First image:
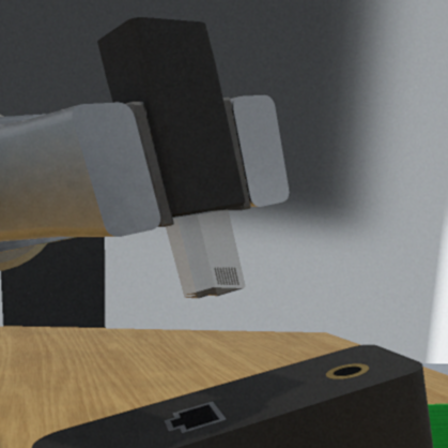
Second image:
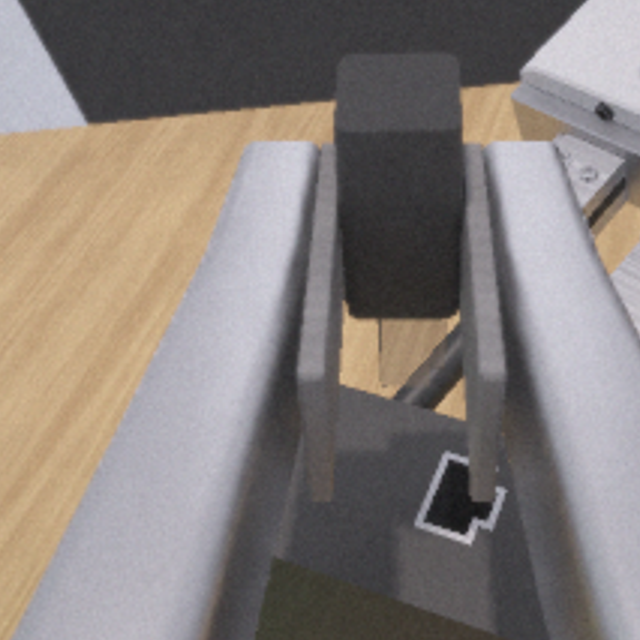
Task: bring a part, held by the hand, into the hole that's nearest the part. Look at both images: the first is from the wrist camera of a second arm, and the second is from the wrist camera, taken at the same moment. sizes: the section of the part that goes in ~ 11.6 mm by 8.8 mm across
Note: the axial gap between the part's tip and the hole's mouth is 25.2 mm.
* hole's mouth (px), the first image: [198, 416]
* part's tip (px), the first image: [215, 291]
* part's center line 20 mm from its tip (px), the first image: [189, 185]
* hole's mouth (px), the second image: [457, 496]
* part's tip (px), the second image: [405, 355]
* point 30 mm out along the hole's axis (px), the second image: [459, 370]
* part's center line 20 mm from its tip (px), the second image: [402, 251]
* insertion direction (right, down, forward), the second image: [0.03, 0.73, 0.69]
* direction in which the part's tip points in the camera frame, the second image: [0.02, 0.74, 0.67]
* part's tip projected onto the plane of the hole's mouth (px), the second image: [409, 459]
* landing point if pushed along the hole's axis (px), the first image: [244, 408]

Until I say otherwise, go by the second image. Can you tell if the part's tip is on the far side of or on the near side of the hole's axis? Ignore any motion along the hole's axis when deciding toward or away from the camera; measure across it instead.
far side

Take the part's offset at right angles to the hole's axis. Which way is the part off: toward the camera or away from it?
Away from the camera, 6.8 mm.

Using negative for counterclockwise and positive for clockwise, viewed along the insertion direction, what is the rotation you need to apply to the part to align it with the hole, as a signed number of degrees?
+21°

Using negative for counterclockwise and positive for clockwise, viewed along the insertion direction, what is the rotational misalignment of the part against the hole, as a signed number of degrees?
-21°

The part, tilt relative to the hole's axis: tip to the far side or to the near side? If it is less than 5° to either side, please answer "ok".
ok
